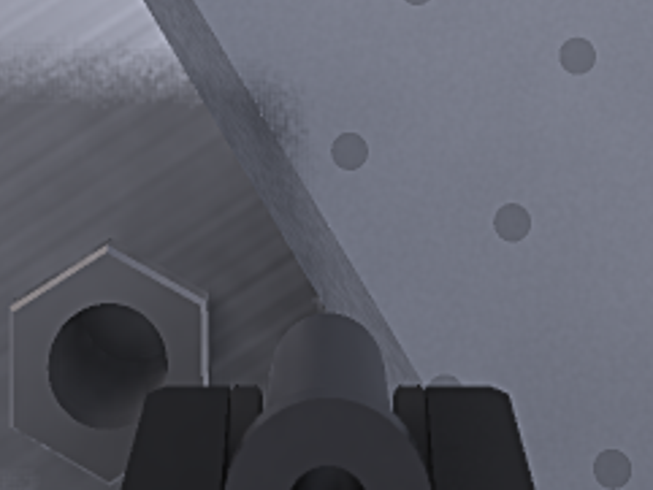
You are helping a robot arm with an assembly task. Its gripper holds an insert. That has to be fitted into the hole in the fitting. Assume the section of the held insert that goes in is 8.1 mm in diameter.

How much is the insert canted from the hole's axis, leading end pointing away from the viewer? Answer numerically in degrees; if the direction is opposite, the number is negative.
+6.8
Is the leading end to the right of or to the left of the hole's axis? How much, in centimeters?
right, 1.63 cm
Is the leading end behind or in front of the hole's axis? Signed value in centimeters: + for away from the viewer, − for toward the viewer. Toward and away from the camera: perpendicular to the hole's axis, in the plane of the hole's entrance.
-0.87
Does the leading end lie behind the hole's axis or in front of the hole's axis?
in front
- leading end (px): (327, 374)
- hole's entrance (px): (107, 366)
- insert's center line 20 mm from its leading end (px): (327, 473)
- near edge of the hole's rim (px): (123, 305)
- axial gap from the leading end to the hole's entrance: 1.35 cm
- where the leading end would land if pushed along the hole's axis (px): (329, 307)
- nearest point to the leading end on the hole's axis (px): (74, 442)
